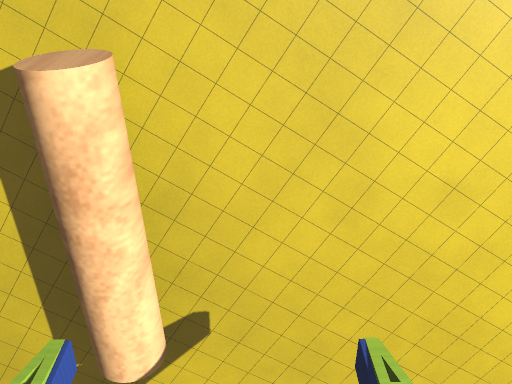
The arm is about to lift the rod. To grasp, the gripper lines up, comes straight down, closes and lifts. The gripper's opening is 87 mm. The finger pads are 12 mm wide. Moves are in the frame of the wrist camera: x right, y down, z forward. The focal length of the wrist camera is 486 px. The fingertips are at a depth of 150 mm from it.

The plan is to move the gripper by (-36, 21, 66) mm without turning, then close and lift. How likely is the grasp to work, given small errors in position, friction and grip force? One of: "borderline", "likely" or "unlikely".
unlikely

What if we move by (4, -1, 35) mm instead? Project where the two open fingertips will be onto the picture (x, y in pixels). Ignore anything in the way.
(120, 320) and (348, 319)
